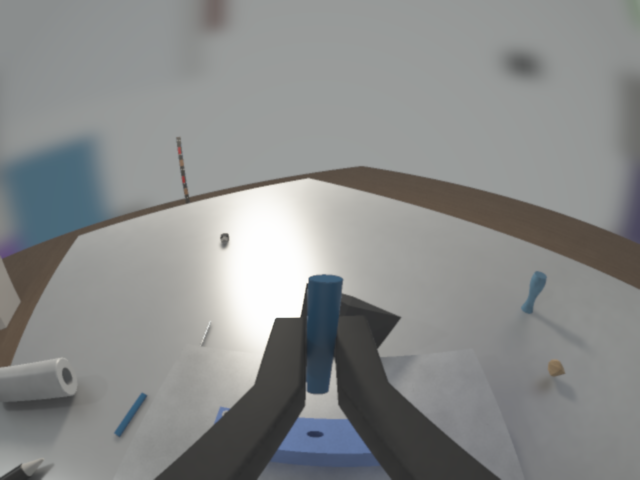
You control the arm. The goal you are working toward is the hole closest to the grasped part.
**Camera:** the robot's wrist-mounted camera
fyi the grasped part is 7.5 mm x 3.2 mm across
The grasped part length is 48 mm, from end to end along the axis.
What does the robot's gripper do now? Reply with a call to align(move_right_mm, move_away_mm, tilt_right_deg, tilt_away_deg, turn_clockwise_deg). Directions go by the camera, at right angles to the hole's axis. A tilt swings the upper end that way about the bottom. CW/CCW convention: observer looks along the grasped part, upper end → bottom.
align(-2.8, 1.2, -4, 4, 5)
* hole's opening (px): [315, 434]
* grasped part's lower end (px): [317, 390]
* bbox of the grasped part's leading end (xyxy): [306, 386, 328, 394]
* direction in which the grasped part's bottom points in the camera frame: [-0.04, 0.88, 0.47]
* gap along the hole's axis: 41 mm
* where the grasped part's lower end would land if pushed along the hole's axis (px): [321, 435]
